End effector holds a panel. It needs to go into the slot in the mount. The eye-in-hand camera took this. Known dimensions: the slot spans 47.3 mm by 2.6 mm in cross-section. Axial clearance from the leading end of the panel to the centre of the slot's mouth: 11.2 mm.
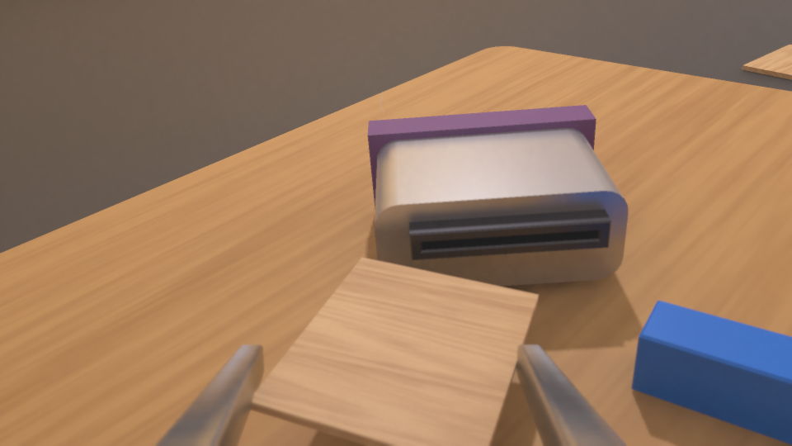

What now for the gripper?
Tilt the panel's rear end 20.3 deg right and 6.0 deg to the far side, pivoting on its leading end. Twist it 4.4 deg counterclockwise, as seen from its rear end. Move the panel 18.1 mm right. Then push it straight in.
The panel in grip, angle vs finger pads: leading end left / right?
right
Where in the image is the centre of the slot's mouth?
(509, 241)
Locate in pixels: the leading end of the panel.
(446, 278)
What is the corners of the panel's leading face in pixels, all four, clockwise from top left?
(362, 256), (538, 294), (537, 301), (362, 264)
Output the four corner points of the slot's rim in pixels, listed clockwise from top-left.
(421, 243), (599, 231), (598, 239), (421, 251)
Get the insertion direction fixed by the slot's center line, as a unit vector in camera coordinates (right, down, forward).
[0.00, -0.50, 0.87]
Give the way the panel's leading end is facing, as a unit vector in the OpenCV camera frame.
[0.36, -0.45, 0.82]
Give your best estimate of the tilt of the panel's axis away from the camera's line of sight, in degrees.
36.8
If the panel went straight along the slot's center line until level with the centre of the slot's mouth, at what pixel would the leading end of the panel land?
(443, 254)
